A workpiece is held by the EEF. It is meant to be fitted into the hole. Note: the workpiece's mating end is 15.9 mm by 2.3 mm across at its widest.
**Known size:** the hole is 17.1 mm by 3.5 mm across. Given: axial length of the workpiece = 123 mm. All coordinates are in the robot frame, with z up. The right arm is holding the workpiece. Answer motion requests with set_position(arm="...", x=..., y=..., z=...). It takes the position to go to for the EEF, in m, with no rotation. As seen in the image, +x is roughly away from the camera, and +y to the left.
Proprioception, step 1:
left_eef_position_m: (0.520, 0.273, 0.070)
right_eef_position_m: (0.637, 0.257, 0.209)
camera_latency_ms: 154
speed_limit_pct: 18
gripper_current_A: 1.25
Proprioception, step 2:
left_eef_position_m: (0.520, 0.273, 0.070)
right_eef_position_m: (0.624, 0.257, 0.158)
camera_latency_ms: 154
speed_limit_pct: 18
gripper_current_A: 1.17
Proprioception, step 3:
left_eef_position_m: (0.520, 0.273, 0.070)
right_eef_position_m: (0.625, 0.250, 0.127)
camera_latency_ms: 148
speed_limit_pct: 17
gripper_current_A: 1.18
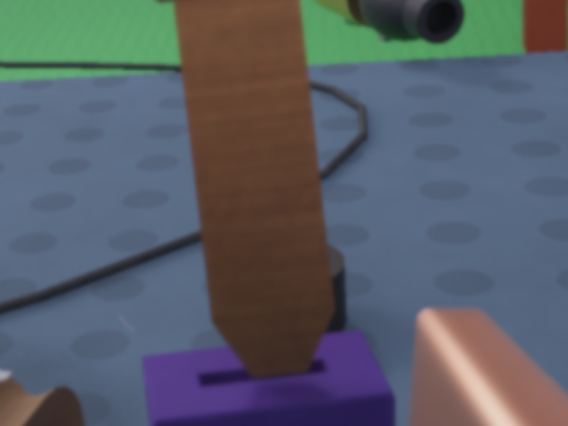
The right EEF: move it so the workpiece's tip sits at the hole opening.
set_position(arm="right", x=0.627, y=0.252, z=0.126)
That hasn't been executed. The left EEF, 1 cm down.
set_position(arm="left", x=0.520, y=0.273, z=0.060)
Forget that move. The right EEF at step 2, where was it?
(0.624, 0.257, 0.158)
